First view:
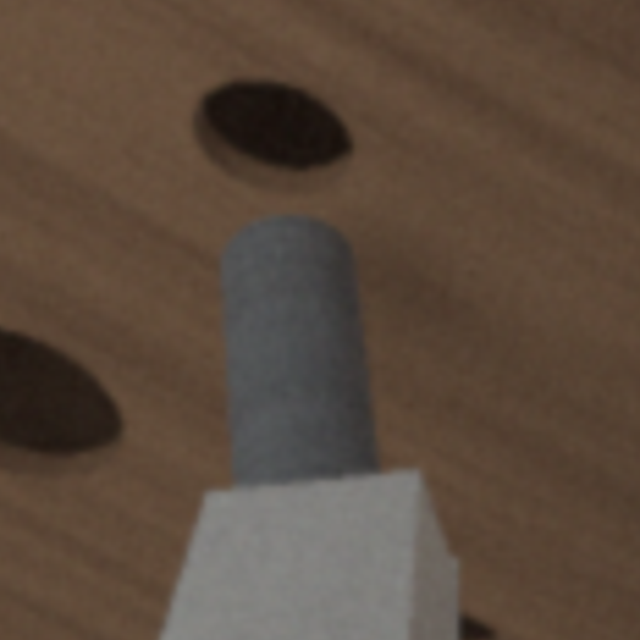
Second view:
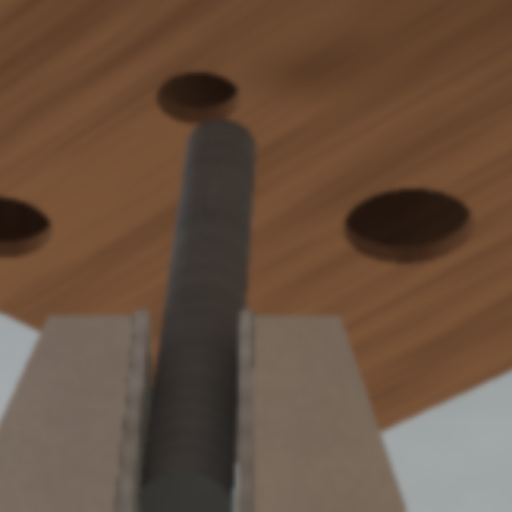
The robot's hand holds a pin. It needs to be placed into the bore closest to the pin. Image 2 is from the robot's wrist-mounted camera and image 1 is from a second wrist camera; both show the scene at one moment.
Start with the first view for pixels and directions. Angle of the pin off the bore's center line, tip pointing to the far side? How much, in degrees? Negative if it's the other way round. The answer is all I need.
10
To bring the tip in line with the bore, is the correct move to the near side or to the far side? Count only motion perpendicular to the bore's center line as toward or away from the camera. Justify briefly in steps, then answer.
The first view: tip at (287, 264), bore at (272, 138)
The second view: tip at (221, 148), bore at (198, 98)
Let g be the gap along the axis, d the offset away from the first view's camera, and s the offset to the right in the first view
s ≈ 3.0 mm
In the first view it looks 6.5 mm out along the axis: 0.73 g + 0.68 d - 0.01 s = 6.5
In the second view it looks 2.6 mm across the axis (right is positive): 0.92 d + 0.4 s = 2.6
Solving: g = 7.5 mm, d = 1.5 mm
So: Near side
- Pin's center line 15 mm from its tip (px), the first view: (304, 454)
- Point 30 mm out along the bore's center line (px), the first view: (133, 549)
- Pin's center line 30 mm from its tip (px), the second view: (196, 396)
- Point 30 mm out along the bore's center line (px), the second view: (186, 385)
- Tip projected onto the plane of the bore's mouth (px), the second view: (223, 87)
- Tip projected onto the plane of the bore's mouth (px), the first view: (316, 171)
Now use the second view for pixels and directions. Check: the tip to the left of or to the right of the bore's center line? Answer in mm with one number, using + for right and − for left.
2.7
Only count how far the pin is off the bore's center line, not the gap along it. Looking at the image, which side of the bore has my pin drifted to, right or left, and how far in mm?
Right, 2.7 mm
